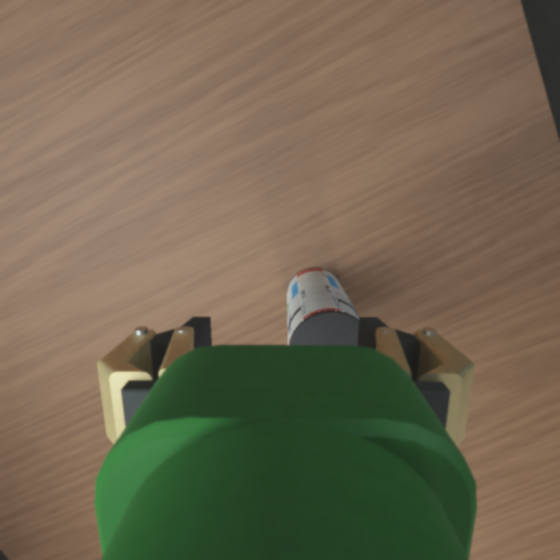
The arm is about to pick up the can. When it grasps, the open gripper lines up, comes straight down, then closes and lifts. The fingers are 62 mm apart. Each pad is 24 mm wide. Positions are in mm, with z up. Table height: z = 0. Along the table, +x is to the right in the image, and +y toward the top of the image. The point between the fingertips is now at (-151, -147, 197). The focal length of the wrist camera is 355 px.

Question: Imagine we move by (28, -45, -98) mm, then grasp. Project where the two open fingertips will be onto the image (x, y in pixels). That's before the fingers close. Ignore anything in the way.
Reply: (280, 345) and (366, 345)

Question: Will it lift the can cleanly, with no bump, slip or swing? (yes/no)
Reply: yes

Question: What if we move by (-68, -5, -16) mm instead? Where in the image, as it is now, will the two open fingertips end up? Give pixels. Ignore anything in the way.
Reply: (77, 338) and (207, 338)

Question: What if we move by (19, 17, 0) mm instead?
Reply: (255, 304) and (405, 304)

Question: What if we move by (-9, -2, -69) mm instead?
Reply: (219, 300) and (320, 300)

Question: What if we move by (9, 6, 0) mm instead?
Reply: (231, 329) and (378, 329)

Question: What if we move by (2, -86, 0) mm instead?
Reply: (223, 507) and (351, 508)

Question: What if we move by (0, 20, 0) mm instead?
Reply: (209, 298) and (360, 298)

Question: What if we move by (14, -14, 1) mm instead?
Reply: (244, 374) and (388, 374)

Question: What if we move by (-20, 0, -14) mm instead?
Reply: (175, 330) and (309, 330)
